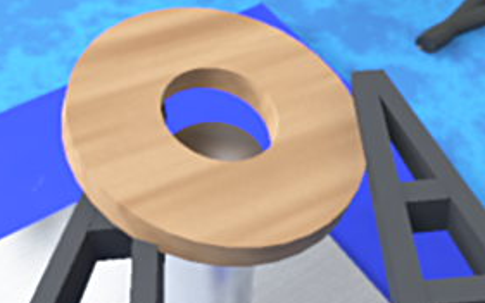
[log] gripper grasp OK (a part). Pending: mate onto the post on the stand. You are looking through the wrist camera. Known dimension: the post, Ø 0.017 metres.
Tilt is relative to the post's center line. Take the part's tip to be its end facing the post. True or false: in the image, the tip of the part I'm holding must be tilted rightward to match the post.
True
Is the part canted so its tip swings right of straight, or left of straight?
Left
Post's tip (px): [212, 162]
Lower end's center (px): [213, 133]
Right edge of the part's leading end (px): [356, 158]
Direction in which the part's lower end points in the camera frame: [-0.24, 0.79, 0.57]
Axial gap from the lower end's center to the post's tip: 6.4 mm
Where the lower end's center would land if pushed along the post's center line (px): [211, 160]
